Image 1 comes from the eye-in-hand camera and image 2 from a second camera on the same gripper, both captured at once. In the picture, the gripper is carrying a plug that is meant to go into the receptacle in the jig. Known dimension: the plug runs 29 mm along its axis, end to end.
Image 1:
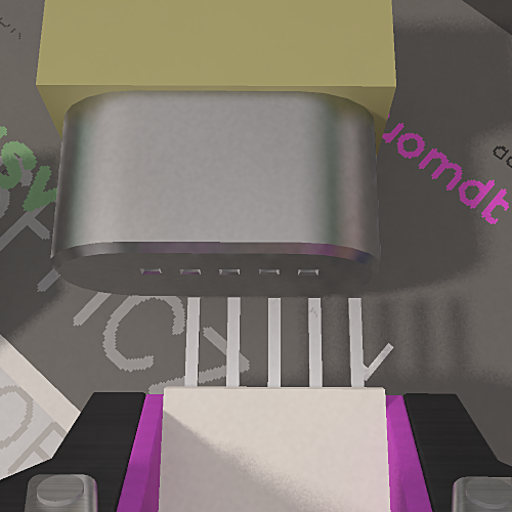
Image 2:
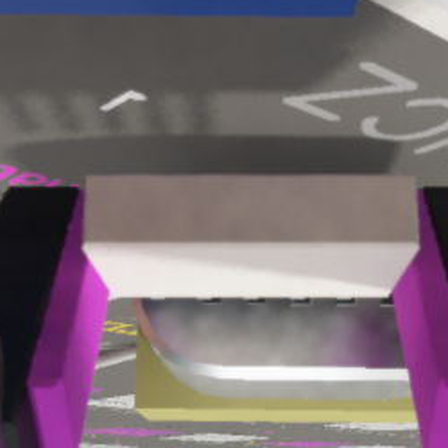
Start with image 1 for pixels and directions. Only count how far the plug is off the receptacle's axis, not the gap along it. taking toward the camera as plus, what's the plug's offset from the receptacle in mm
+1 mm

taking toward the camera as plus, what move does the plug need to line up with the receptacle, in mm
-1 mm

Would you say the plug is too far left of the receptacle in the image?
No

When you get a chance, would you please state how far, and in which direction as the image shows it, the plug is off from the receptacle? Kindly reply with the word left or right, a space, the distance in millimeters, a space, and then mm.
right 6 mm

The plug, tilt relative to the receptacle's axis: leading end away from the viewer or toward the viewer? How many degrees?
0°

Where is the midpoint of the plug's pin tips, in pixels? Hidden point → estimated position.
x=274, y=299

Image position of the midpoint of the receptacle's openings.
x=229, y=272

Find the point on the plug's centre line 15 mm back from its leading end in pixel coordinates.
x=274, y=421

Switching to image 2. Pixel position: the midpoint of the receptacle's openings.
x=301, y=294

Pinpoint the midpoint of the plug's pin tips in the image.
x=250, y=292

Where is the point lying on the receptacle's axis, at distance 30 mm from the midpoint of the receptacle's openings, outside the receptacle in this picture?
x=321, y=214

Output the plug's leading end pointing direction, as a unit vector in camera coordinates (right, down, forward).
[0.00, 0.29, 0.96]

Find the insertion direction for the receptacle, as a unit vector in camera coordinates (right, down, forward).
[0.00, 0.29, 0.96]

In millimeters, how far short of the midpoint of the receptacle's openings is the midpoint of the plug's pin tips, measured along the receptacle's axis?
4 mm

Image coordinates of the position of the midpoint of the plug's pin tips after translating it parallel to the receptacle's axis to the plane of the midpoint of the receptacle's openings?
x=250, y=299

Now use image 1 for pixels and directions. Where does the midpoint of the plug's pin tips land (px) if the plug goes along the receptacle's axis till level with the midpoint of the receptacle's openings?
x=274, y=270

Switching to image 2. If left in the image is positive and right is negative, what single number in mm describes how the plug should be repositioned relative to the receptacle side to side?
-6 mm

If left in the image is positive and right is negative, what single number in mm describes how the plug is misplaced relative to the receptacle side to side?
+6 mm
